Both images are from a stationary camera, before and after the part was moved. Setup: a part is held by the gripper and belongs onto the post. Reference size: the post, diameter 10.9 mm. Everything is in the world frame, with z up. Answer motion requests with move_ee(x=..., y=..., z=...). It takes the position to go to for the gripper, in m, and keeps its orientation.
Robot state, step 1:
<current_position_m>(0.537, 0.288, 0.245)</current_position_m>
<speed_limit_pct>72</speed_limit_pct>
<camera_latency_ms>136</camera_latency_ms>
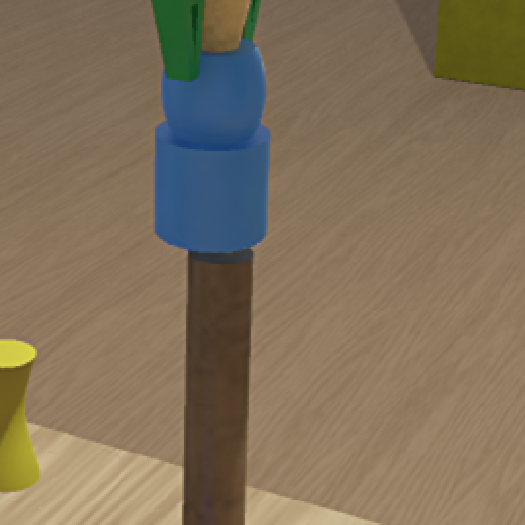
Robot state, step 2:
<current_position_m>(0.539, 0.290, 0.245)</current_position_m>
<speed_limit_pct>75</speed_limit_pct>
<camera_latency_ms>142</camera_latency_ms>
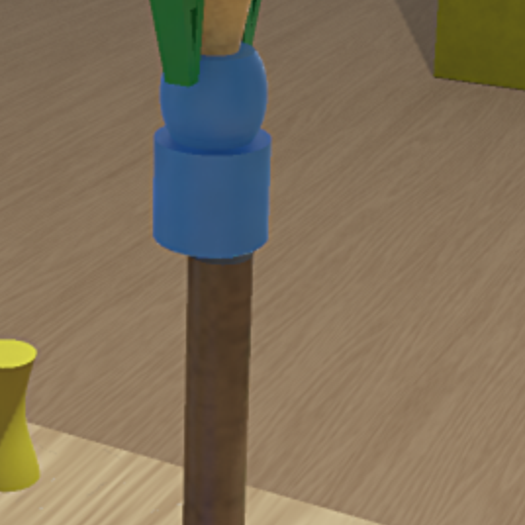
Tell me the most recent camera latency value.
142 ms

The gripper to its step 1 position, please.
move_ee(x=0.537, y=0.288, z=0.245)
